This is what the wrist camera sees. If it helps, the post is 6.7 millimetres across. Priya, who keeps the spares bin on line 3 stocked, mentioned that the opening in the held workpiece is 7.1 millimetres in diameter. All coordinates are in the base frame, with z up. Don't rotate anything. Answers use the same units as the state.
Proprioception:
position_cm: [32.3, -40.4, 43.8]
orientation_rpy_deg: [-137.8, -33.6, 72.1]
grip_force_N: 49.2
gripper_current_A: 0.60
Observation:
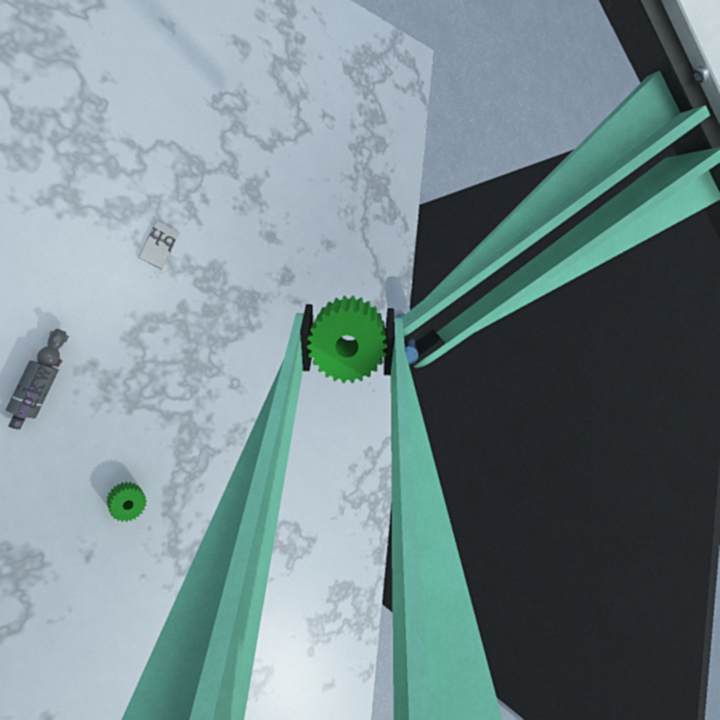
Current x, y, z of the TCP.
[32.3, -40.4, 43.8]
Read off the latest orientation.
[-137.8, -33.6, 72.1]
